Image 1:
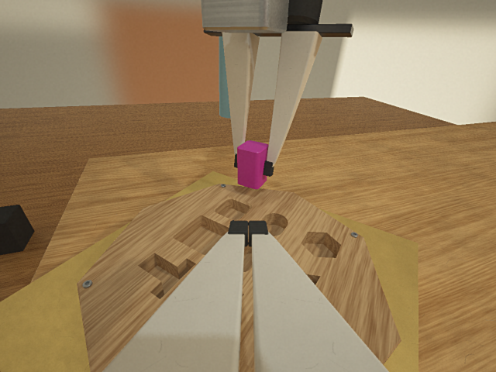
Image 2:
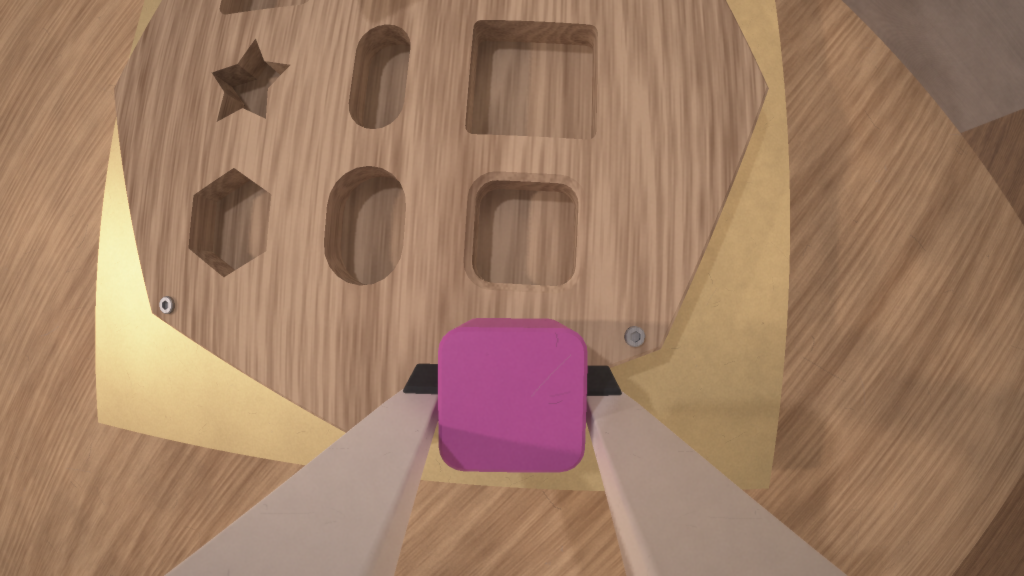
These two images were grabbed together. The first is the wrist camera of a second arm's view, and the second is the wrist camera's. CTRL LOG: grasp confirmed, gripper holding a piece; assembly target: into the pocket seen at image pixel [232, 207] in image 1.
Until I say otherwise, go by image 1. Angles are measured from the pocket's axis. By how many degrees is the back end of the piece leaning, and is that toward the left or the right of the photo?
1.6°, toward the left.
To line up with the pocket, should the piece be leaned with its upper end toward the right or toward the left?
Its upper end should be leaned toward the right.
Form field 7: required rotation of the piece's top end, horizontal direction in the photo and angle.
Right, 1.6°
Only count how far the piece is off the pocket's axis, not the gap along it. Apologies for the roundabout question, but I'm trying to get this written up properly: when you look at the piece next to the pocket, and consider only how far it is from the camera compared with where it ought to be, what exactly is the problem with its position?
It's too far from the camera
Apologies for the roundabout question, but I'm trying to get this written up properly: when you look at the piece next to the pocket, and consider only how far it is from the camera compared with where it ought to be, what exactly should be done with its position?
Move it closer to the camera
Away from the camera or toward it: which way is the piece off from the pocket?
away
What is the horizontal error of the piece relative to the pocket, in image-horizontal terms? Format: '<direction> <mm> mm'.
right 19.0 mm
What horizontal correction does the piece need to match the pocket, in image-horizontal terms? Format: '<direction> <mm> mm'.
left 19.0 mm
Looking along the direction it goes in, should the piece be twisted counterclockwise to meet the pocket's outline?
No.
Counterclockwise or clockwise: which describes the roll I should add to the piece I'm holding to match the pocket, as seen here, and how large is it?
Clockwise, 2.5°.
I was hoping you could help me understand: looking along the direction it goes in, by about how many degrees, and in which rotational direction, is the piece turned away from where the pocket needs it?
2.5° counterclockwise
